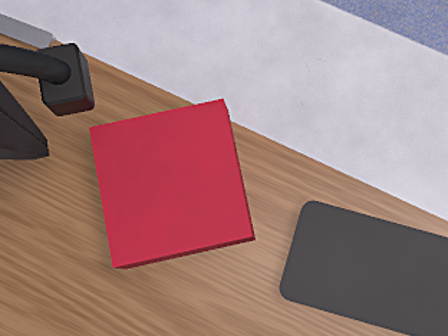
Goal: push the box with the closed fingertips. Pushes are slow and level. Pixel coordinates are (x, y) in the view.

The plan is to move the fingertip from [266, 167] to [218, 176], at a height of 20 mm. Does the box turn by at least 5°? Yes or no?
No
